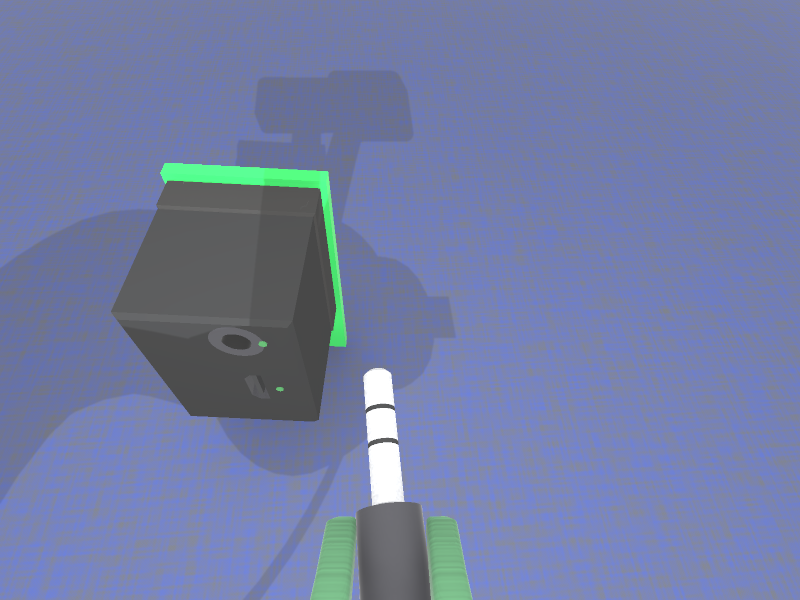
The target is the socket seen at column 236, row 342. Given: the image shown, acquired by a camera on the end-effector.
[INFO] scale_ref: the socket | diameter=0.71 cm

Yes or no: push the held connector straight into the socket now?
No. Tilt the held connector's tail end 8° to the left, pivoting on its leading end. Shift the held connector 33.1 mm to the left and 9.6 mm further from the camera. Then push it straight in.

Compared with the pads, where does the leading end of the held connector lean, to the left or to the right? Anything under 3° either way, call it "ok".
Left
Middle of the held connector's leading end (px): (377, 372)
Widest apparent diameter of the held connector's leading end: 19 px
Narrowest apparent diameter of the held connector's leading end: 9 px
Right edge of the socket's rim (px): (251, 344)
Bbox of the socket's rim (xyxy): [221, 334, 251, 349]
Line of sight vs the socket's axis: 61°
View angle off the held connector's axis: 64°
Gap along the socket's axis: 7.7 mm
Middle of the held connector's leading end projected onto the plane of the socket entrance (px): (379, 343)
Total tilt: 8°
